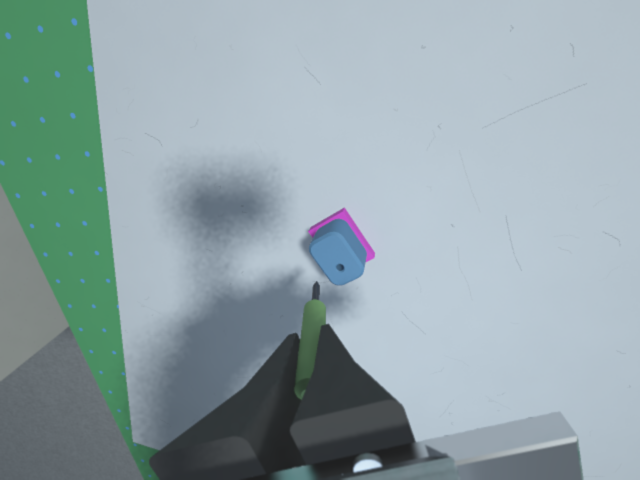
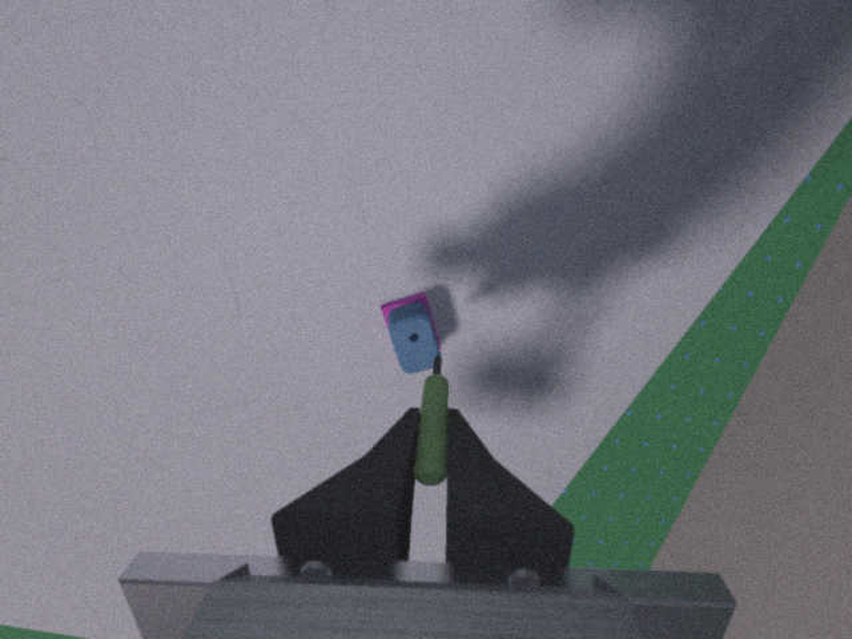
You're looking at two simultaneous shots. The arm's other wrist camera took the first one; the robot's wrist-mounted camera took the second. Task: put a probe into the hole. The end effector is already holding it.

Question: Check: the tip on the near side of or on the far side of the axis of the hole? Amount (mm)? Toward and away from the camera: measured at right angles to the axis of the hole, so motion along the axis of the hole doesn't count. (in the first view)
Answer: Far side, 3.1 mm

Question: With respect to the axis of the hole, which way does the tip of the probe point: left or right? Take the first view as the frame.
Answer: Left

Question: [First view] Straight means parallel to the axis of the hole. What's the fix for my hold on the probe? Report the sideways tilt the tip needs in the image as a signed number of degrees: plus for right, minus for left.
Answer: 8.3°

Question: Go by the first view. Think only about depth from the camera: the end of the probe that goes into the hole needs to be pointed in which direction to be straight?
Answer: Toward the camera

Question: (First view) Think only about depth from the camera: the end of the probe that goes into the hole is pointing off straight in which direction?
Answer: Away from the camera

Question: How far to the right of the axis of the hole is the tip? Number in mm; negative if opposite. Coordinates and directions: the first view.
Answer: -7.9

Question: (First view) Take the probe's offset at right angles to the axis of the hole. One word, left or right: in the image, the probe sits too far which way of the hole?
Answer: left

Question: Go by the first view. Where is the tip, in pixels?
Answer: (316, 281)

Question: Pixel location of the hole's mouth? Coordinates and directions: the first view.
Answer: (339, 268)

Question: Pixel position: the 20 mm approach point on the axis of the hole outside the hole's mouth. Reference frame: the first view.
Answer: (332, 291)

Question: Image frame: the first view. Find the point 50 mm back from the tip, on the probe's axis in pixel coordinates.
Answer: (311, 356)

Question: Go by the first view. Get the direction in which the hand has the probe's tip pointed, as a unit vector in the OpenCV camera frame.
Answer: [0.04, -0.38, 0.93]

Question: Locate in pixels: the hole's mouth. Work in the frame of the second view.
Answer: (414, 337)

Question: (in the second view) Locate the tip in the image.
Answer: (438, 354)

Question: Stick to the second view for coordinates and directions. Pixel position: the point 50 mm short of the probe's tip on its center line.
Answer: (432, 436)

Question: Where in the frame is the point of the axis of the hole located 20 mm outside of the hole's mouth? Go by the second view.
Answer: (419, 360)

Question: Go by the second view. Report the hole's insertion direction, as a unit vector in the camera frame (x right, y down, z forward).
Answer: [-0.14, -0.37, 0.92]

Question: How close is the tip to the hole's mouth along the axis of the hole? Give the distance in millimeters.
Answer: 12.0 mm

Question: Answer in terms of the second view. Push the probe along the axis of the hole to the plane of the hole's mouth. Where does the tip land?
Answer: (433, 341)

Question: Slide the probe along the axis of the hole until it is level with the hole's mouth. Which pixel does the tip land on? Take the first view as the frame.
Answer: (321, 267)
